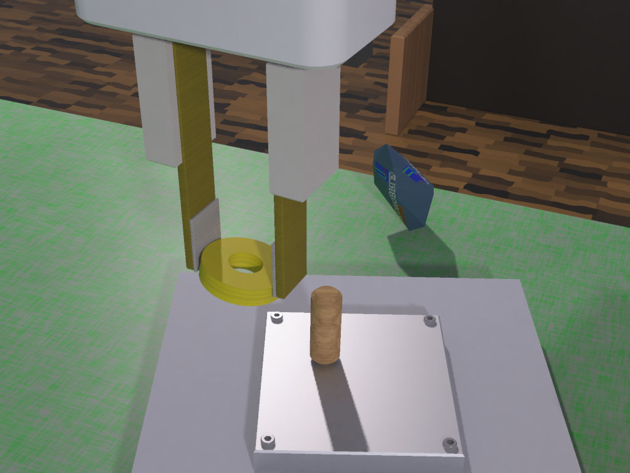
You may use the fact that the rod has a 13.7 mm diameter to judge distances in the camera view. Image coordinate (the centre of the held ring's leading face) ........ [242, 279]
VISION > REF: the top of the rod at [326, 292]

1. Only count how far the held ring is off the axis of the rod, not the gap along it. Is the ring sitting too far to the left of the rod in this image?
Yes

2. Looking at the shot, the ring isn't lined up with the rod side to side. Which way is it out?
Left

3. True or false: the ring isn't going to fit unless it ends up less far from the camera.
False

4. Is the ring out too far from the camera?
No

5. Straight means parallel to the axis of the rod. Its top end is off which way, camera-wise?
Toward the camera.

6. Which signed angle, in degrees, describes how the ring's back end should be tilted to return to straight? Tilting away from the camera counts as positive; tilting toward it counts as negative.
+2.1°

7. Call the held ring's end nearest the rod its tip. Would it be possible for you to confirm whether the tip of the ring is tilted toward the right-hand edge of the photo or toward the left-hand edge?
It is tilted toward the left-hand edge.
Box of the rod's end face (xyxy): [315, 285, 337, 298]
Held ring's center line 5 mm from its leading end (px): [244, 269]
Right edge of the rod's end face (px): [337, 292]
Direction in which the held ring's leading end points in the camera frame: [-0.20, 0.82, 0.54]
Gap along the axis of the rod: 18.4 mm
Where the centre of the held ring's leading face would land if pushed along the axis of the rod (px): [243, 316]
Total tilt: 10.6°
